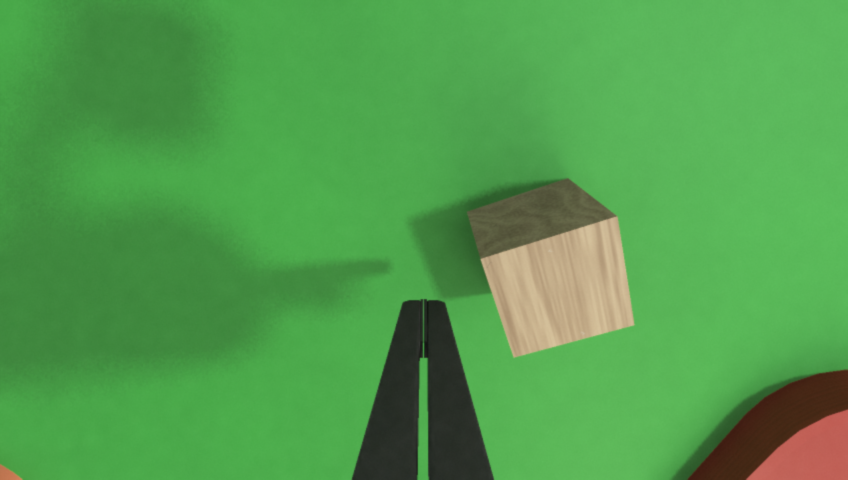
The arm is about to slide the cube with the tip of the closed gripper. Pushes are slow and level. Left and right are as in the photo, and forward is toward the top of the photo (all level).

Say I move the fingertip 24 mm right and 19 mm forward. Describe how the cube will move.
It slides, and turns clockwise by about 30° (seen from above).

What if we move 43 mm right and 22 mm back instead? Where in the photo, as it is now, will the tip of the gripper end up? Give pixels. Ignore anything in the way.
(563, 365)
